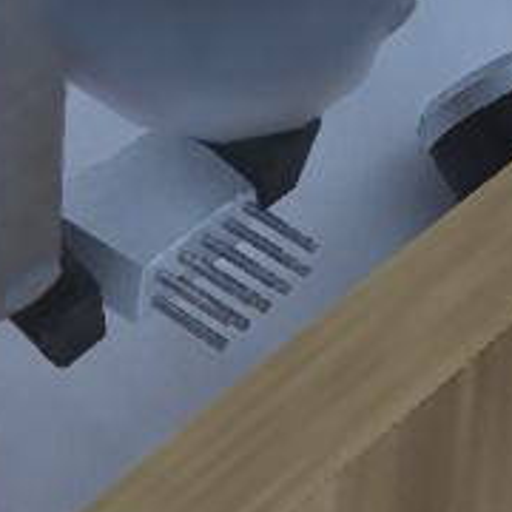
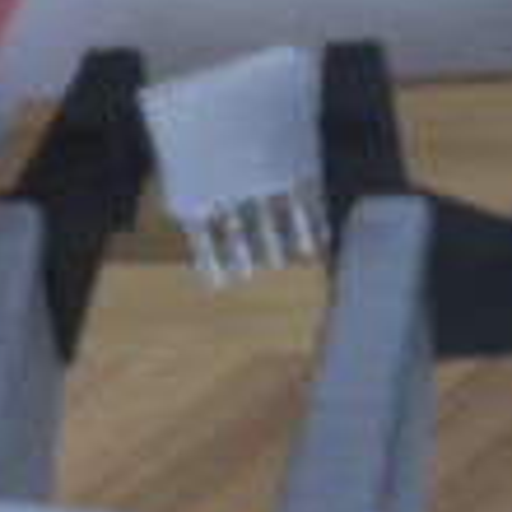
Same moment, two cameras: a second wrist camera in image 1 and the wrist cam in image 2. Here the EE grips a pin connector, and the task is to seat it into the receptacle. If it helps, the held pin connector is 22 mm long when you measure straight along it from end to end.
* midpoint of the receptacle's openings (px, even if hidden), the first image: (276, 353)
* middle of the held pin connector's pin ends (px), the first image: (271, 295)
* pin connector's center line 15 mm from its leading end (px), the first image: (150, 219)
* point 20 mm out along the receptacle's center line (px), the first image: (156, 213)
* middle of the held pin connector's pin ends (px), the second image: (273, 260)
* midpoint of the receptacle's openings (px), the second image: (282, 221)
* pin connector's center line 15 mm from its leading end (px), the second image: (234, 132)
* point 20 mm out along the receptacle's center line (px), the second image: (266, 76)
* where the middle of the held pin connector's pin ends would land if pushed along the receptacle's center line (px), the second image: (277, 290)
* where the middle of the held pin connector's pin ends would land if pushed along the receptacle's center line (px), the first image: (299, 329)
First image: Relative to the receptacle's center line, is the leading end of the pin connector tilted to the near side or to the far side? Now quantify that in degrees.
15° to the near side
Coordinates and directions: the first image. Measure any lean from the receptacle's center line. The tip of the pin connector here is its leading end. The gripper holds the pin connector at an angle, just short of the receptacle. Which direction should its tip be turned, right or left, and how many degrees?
Left, 16 degrees
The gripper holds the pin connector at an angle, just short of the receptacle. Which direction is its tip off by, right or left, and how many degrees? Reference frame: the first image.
Right, 16 degrees
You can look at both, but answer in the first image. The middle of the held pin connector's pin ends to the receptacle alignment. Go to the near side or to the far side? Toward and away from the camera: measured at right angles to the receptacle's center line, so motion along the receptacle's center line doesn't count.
far side
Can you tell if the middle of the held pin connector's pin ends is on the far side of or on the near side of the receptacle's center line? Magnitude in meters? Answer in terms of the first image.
0.0129 m to the near side
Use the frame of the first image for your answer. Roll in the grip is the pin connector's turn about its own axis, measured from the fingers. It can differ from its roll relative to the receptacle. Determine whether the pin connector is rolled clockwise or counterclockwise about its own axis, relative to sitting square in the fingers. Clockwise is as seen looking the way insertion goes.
counterclockwise
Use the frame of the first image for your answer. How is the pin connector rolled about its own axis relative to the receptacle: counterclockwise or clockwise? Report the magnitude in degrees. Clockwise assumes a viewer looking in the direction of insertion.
24° counterclockwise
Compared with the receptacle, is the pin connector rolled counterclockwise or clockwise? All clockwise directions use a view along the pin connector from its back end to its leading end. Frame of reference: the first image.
counterclockwise
